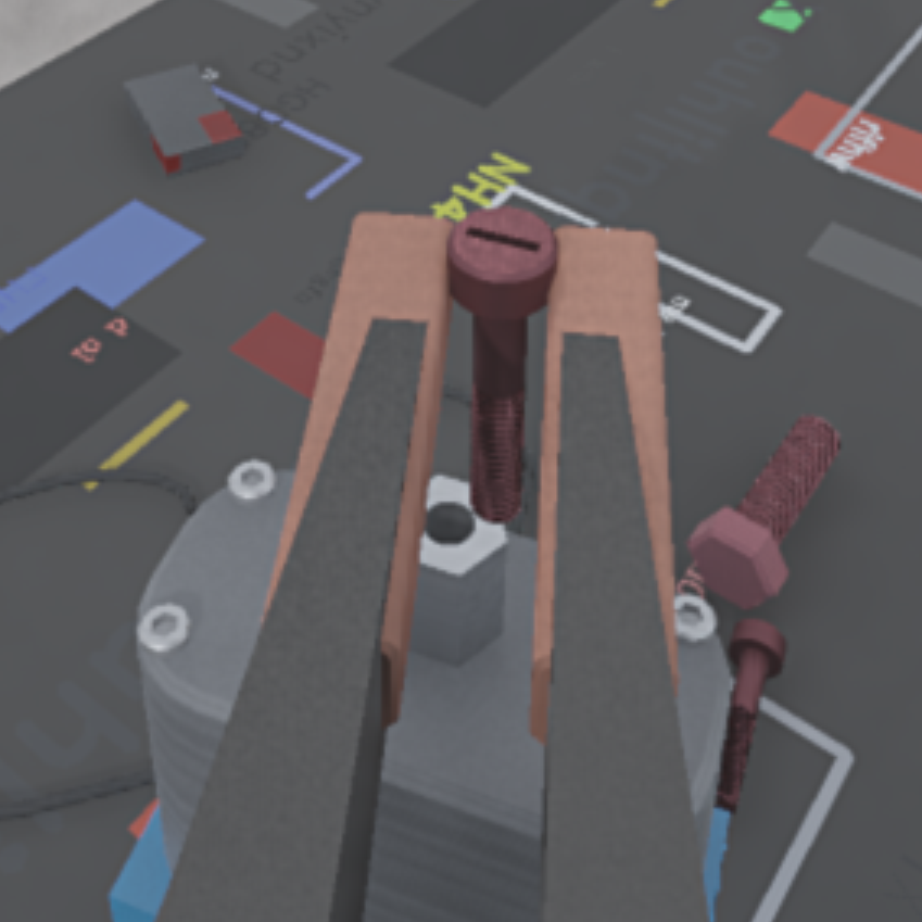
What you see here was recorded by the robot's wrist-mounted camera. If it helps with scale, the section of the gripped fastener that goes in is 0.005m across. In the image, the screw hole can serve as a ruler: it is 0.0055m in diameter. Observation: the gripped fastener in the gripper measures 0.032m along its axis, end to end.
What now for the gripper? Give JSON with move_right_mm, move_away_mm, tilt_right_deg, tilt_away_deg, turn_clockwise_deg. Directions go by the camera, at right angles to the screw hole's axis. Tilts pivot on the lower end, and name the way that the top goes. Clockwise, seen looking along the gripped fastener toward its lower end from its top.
{"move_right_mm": -4.5, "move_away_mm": 5.3, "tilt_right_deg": 0, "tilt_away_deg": 0, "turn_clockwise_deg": 0}

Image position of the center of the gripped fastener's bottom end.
(495, 504)

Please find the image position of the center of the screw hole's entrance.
(448, 523)

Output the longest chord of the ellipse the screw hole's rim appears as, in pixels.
54 px

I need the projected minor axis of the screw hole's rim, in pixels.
45 px

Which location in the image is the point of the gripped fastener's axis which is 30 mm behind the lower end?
(502, 256)

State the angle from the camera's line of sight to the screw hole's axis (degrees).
40°

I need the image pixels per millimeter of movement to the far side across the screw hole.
8.3

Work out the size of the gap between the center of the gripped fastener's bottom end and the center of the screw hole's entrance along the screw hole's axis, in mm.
9.2 mm

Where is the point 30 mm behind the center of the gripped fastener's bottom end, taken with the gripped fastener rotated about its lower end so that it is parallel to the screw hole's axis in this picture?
(503, 256)

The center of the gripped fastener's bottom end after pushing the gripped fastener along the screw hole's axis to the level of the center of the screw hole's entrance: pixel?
(493, 570)

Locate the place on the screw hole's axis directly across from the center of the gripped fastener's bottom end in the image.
(449, 457)
